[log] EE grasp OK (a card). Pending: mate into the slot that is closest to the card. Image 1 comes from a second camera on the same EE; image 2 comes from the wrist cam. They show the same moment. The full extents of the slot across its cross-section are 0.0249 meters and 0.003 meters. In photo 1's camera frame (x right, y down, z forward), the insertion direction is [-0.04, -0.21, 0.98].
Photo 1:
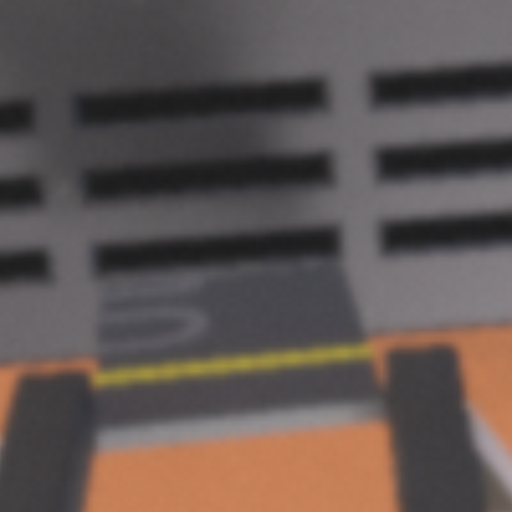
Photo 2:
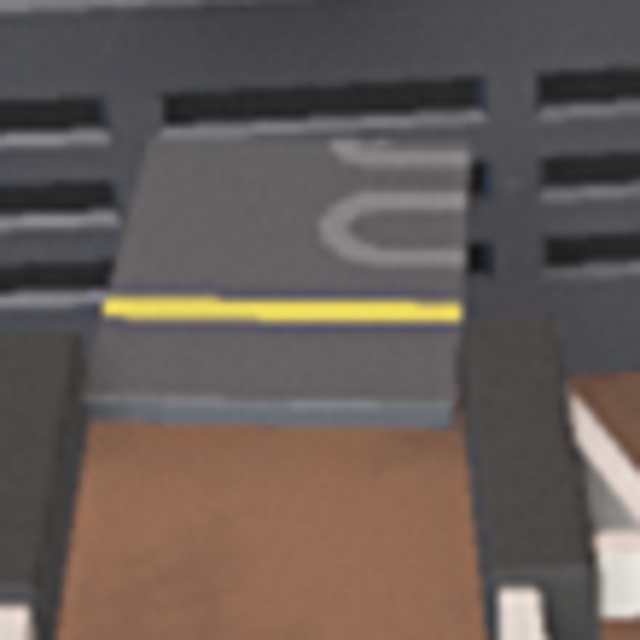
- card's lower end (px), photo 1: (222, 283)
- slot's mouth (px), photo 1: (215, 252)
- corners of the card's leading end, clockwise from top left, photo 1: (99, 285), (342, 261), (343, 281), (101, 305)
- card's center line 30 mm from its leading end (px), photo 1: (241, 415)
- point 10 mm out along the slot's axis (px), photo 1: (211, 286)
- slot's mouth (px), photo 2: (321, 108)
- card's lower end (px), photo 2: (309, 149)
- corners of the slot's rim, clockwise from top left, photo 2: (160, 99), (480, 82), (481, 115), (164, 132)
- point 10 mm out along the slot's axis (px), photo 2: (322, 179)
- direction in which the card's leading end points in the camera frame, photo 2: [0.04, -0.44, 0.90]
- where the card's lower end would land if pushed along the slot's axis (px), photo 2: (309, 99)
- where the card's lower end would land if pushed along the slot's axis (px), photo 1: (225, 259)
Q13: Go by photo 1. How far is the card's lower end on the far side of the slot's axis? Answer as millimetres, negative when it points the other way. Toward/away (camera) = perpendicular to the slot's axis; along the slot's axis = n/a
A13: 0.7
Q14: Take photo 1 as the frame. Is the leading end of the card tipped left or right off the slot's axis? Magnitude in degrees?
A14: left, 5 degrees
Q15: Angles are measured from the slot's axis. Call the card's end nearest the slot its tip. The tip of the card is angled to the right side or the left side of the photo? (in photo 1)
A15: It is angled to the left side.
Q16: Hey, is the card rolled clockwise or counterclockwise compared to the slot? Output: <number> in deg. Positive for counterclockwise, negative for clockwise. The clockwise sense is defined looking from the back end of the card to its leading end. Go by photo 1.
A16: -1
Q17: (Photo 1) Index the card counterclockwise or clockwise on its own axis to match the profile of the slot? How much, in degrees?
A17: counterclockwise, 1 degree
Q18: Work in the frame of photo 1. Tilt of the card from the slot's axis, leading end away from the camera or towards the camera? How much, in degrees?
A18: 0 degrees
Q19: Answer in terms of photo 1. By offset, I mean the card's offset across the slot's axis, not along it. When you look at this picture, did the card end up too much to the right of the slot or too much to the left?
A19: right
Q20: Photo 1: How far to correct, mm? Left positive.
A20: 1.1 mm
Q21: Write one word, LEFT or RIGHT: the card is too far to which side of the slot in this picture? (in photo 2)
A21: LEFT
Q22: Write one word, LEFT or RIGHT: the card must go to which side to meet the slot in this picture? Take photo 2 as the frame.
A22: RIGHT
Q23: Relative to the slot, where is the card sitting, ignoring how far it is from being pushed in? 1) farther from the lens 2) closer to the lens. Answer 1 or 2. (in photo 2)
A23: 2
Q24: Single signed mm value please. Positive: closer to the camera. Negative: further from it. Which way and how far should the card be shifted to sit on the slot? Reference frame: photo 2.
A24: -0.8
